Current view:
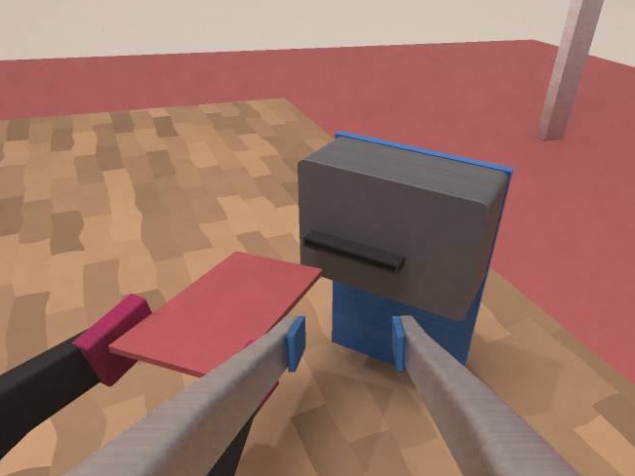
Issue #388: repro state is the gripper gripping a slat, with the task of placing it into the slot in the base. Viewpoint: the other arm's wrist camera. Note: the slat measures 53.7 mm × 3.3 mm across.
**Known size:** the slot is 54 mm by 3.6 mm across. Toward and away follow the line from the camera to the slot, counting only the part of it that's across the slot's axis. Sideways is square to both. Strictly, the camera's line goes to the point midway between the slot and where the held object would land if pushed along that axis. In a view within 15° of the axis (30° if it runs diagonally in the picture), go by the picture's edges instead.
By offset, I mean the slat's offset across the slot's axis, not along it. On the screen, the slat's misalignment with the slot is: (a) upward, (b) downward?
(a) upward
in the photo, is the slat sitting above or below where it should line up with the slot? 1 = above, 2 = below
1
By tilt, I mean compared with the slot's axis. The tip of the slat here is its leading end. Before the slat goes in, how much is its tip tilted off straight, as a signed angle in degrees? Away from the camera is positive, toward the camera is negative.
+9°
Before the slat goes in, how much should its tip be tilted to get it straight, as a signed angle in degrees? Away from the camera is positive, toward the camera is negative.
-9°
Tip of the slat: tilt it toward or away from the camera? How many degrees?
Toward, 9°
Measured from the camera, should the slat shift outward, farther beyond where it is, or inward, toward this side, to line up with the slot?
Inward
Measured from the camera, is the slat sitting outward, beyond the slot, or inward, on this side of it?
Outward
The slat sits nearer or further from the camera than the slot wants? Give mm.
Further, 34.6 mm.
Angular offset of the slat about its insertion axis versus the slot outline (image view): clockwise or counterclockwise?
counterclockwise
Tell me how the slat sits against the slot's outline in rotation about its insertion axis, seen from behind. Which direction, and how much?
Counterclockwise, 2 degrees
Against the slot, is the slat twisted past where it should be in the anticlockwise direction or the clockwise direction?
anticlockwise
